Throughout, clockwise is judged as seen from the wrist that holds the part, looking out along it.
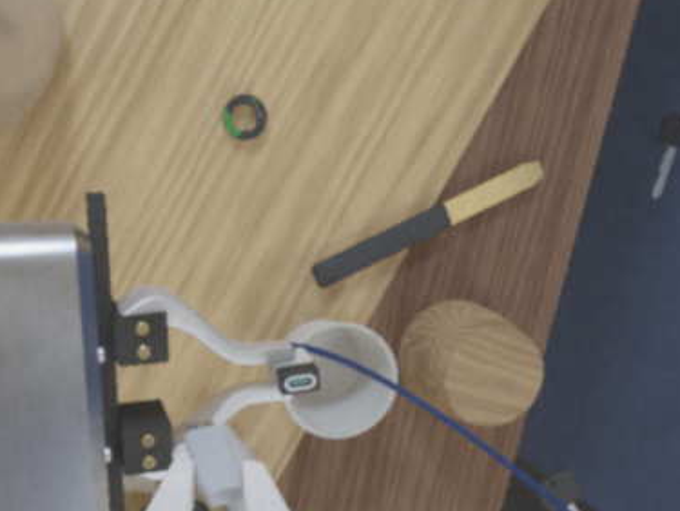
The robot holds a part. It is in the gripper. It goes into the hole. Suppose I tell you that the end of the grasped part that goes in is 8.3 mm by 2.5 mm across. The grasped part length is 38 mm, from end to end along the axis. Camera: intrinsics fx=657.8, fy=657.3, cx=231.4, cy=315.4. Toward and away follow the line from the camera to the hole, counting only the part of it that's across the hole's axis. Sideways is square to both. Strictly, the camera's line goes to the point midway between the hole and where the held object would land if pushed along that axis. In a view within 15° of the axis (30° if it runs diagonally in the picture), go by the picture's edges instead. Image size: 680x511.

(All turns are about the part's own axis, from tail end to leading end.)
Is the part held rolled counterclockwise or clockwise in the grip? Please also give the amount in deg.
Counterclockwise, 9°
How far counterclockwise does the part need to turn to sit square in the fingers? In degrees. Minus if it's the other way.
-9
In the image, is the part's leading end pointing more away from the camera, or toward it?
Away
